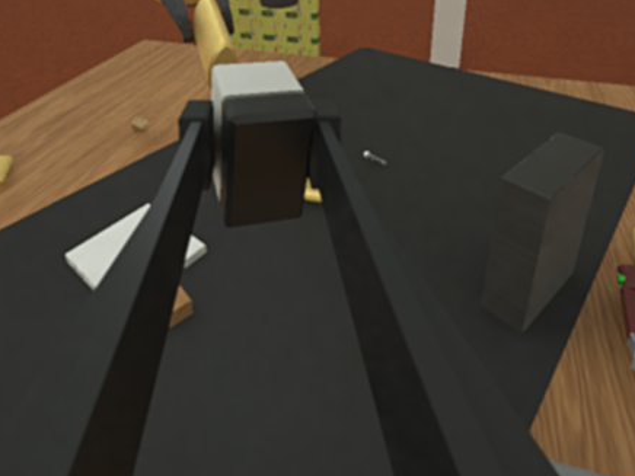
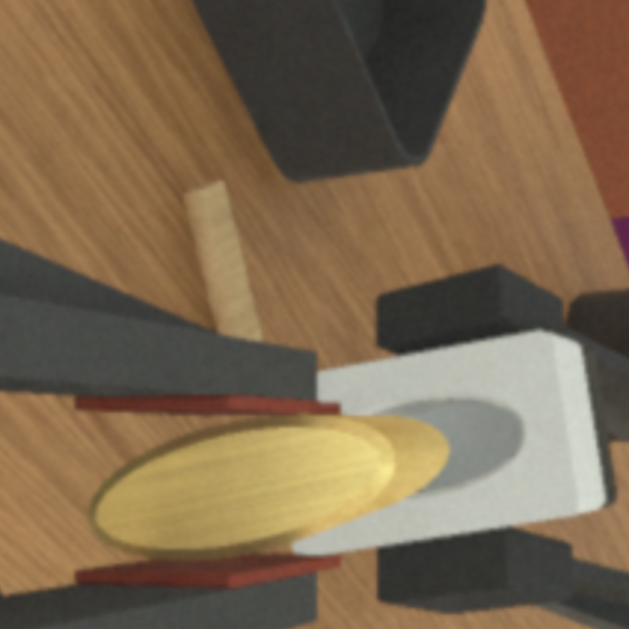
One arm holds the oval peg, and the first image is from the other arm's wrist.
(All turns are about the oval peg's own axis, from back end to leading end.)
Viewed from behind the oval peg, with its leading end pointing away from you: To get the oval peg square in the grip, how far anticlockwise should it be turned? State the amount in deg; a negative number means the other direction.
-12

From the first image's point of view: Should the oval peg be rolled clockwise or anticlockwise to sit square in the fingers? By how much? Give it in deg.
anticlockwise, 12 degrees

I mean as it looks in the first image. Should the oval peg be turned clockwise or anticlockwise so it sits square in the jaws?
anticlockwise

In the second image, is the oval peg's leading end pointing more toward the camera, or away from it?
away
